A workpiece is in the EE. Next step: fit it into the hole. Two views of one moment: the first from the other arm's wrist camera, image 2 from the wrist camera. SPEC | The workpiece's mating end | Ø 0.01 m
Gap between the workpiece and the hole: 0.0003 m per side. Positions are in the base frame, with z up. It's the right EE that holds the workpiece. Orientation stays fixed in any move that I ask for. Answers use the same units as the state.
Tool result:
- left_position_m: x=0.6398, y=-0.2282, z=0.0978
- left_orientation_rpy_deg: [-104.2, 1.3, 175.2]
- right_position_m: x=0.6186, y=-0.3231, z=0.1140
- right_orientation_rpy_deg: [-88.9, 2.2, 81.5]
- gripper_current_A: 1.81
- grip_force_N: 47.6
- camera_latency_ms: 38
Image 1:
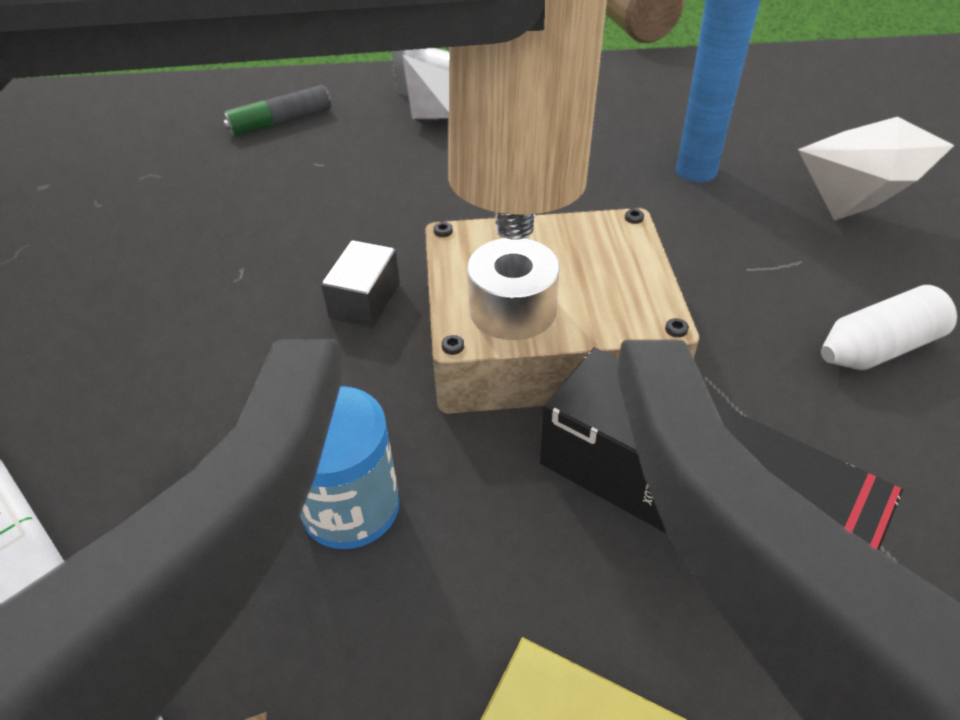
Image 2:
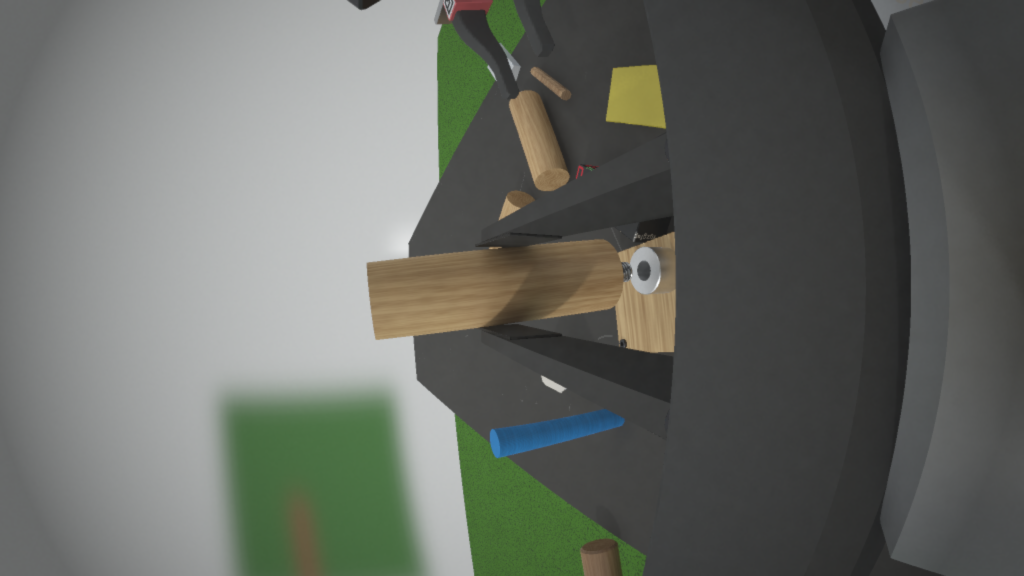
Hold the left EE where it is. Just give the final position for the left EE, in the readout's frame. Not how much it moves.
x=0.6398, y=-0.2282, z=0.0978
